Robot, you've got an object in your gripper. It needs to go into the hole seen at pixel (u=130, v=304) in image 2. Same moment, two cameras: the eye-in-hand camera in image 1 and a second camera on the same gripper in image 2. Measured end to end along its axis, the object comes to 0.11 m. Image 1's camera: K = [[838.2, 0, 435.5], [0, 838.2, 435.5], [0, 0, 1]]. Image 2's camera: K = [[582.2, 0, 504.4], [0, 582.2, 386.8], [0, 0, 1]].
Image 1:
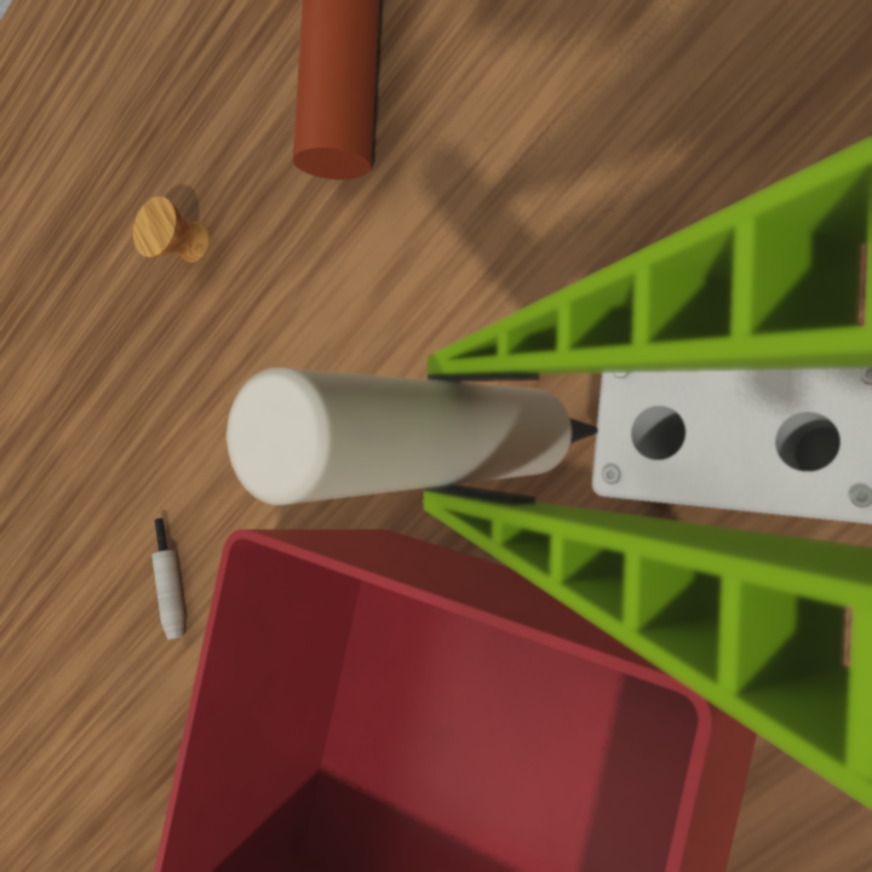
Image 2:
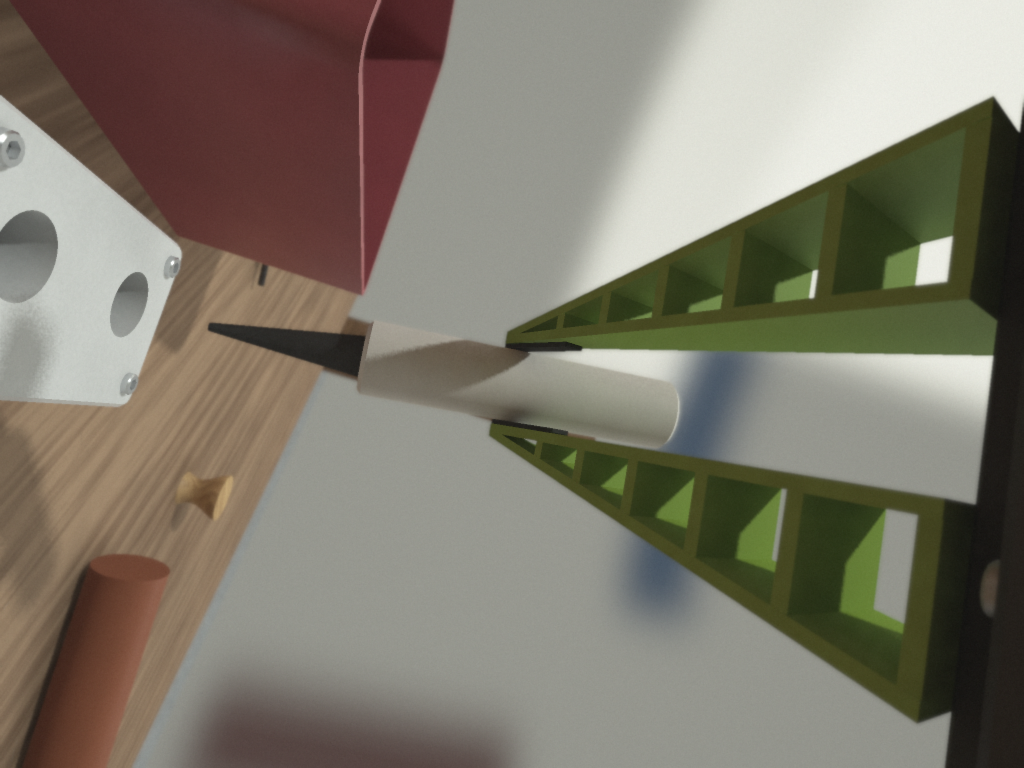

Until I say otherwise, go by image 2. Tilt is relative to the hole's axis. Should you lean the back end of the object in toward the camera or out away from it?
toward
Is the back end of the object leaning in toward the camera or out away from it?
away
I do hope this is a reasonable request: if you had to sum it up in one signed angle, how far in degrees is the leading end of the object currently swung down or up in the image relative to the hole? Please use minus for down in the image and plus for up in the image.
-6°
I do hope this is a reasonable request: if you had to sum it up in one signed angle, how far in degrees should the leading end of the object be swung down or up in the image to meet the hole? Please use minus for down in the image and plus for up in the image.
+6°
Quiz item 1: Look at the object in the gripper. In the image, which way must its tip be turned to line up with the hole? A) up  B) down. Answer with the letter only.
A
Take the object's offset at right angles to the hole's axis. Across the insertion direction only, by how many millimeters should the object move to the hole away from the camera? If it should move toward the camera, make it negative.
-12 mm
